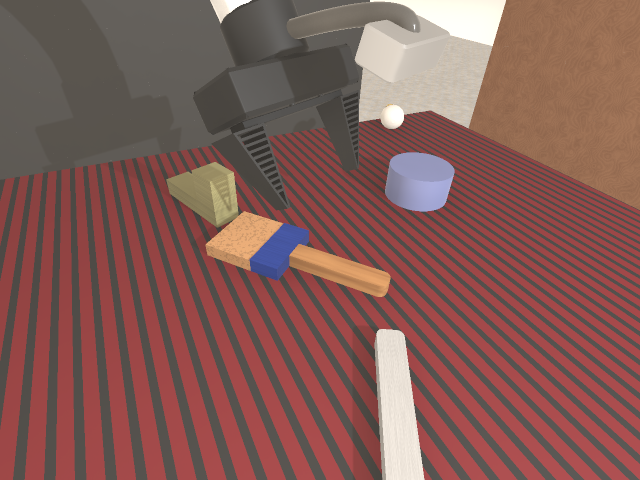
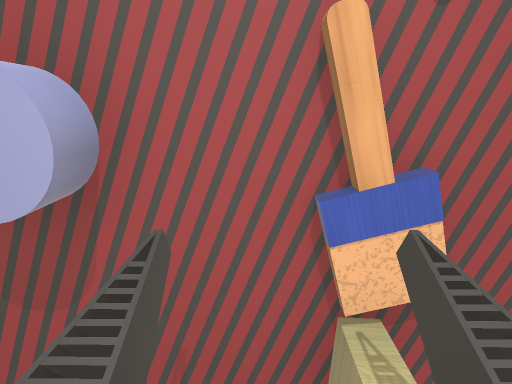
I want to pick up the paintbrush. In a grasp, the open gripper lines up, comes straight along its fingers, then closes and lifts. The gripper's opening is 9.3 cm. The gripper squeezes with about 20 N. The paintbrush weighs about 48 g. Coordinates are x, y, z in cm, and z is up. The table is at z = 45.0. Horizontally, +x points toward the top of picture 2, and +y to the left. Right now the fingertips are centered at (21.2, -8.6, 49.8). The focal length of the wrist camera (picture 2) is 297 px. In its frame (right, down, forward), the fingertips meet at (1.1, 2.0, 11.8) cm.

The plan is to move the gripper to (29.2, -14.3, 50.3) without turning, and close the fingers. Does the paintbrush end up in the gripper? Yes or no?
No

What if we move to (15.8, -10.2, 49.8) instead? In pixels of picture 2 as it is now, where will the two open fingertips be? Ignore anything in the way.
(212, 352) and (422, 353)

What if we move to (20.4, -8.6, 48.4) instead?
(178, 242) and (385, 243)

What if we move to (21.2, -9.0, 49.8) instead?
(175, 241) and (410, 242)

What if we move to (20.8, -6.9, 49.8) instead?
(125, 250) and (358, 250)

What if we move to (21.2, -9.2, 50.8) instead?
(174, 253) and (430, 254)

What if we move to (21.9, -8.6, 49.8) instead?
(165, 223) and (405, 224)
